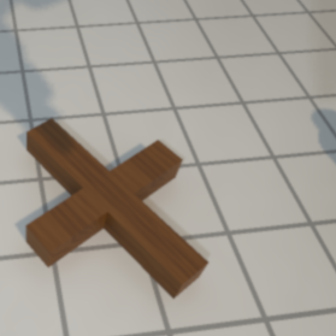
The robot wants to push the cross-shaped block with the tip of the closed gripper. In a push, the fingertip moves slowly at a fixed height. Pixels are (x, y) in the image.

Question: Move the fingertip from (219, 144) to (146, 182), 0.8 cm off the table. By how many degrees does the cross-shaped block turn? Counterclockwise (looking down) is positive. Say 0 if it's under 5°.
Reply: 0
